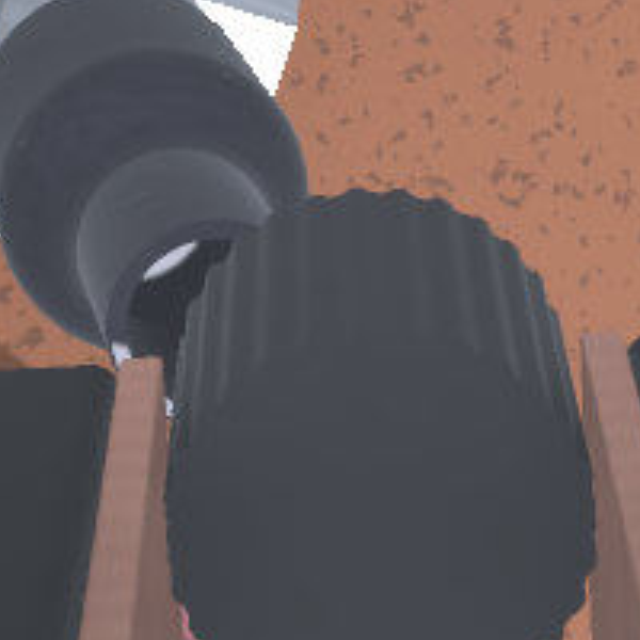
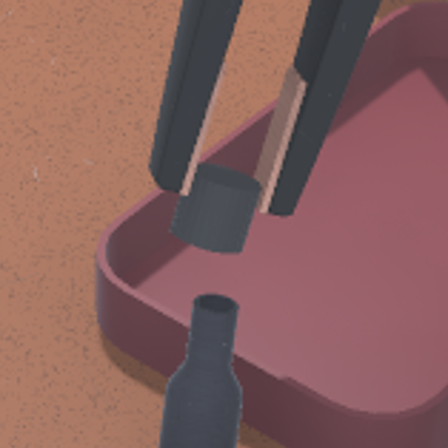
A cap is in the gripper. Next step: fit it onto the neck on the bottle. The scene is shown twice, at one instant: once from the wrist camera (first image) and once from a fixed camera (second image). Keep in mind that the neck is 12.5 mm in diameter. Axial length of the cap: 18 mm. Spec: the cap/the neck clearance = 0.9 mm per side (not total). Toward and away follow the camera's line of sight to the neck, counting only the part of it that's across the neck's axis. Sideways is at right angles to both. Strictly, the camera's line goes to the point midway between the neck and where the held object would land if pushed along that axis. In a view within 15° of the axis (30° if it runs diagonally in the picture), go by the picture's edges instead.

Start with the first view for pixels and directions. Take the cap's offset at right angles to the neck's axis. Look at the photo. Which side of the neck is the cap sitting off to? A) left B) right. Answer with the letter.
B

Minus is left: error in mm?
6.3 mm

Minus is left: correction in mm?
-6.3 mm

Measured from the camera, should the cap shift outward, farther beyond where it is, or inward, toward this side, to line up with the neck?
Outward

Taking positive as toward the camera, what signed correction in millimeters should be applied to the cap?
-0.7 mm

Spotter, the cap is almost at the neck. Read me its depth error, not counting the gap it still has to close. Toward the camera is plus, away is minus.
+0.7 mm

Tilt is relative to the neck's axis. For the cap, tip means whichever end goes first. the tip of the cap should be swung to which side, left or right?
left

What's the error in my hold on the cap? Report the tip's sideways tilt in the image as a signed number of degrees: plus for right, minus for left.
11.4°
